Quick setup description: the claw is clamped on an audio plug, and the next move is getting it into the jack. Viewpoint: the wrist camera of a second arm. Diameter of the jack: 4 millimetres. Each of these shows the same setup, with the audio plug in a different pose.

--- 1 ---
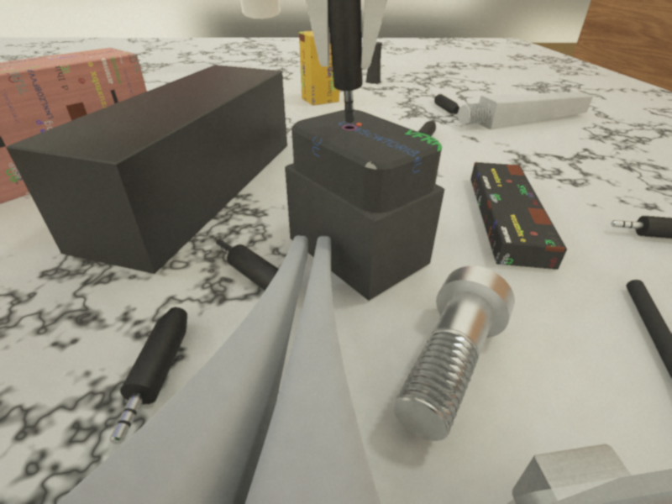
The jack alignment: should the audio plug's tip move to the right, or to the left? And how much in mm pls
0.0 mm

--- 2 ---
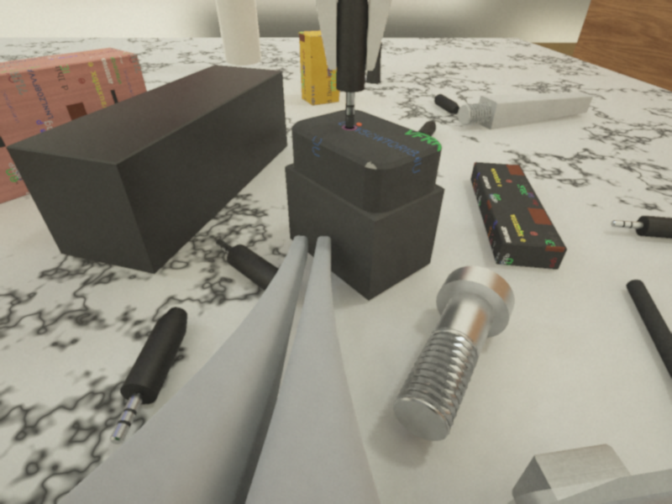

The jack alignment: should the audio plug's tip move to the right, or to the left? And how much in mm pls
0.0 mm

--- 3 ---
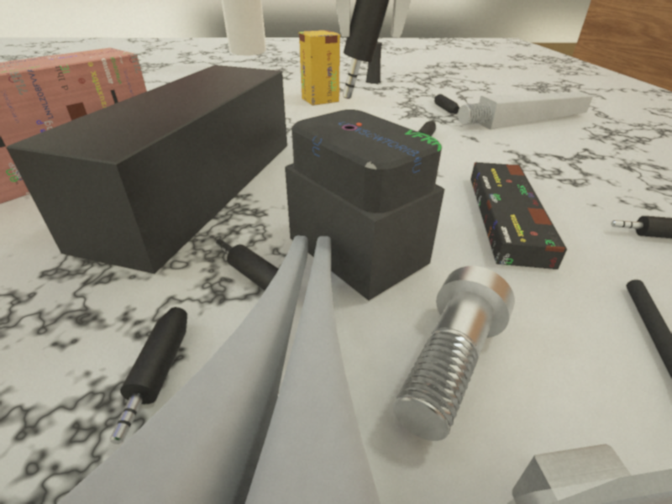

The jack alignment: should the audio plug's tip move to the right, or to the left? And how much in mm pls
1.4 mm right

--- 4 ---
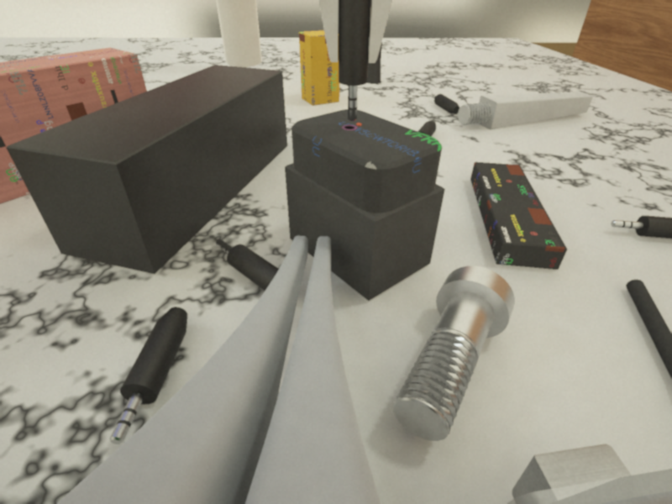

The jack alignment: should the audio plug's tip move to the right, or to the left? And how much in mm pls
0.9 mm left
